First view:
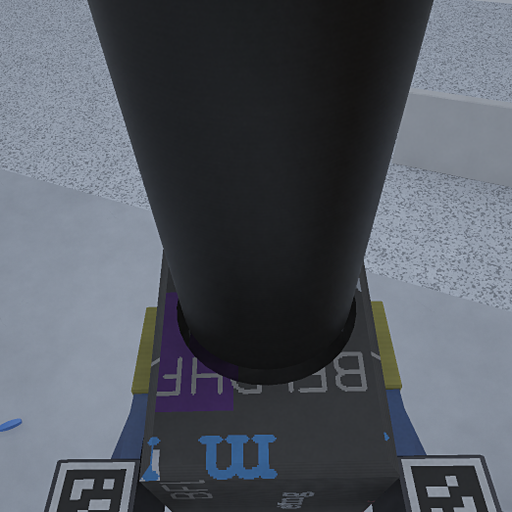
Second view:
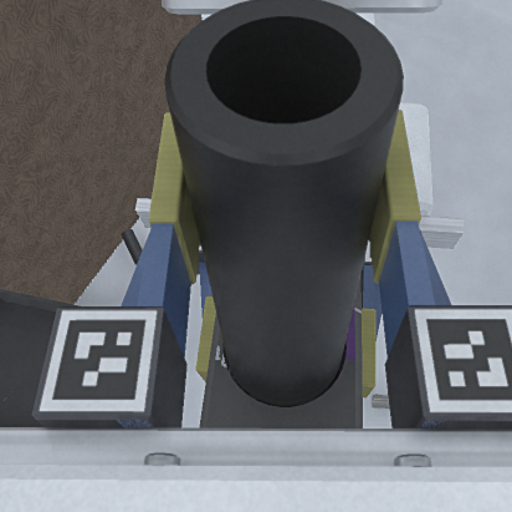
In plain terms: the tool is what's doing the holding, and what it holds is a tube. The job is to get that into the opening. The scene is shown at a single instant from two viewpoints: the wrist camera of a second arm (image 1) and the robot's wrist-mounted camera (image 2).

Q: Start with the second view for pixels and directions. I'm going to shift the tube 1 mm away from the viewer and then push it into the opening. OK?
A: Yes. It's already straight, so go ahead.
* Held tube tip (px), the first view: [265, 294]
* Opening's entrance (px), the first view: [265, 304]
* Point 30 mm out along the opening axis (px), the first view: [264, 201]
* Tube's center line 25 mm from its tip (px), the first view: [263, 210]
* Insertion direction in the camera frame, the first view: [0.05, 0.48, 0.88]
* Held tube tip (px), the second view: [284, 344]
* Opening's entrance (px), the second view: [284, 342]
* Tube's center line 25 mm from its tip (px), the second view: [283, 313]
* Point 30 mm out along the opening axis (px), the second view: [283, 304]
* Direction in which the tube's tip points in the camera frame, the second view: [0.03, 0.60, 0.80]
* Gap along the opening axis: 2 mm
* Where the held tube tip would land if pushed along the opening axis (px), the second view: [284, 346]
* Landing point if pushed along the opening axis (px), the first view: [265, 299]

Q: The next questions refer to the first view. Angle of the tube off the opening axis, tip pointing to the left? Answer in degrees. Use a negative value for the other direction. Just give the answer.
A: -0.3
